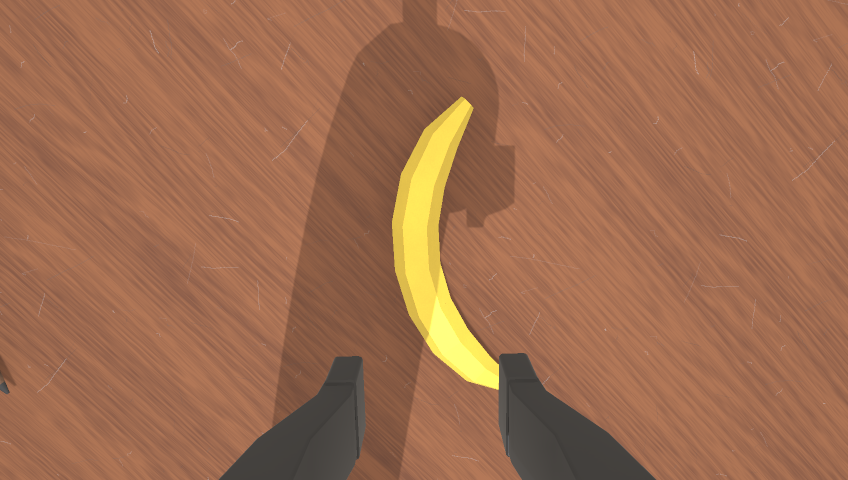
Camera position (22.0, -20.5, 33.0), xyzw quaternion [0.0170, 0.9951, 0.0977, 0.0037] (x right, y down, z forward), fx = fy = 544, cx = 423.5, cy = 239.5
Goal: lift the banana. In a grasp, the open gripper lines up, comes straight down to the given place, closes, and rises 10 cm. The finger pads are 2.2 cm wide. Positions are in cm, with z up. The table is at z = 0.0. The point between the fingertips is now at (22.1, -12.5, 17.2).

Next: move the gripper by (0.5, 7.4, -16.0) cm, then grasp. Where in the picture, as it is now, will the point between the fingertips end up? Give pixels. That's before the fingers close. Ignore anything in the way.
(424, 382)

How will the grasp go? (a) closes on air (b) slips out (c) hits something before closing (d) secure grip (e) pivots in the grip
c

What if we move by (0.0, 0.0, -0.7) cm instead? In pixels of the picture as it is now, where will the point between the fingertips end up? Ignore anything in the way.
(431, 381)

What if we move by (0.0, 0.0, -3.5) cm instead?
(430, 348)

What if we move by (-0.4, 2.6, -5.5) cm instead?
(440, 387)

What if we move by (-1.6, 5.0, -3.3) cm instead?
(474, 468)

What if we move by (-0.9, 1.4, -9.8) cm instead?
(449, 324)

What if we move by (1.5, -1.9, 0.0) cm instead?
(380, 336)

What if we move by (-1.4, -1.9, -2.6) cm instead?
(468, 306)

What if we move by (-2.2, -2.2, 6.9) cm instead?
(552, 451)
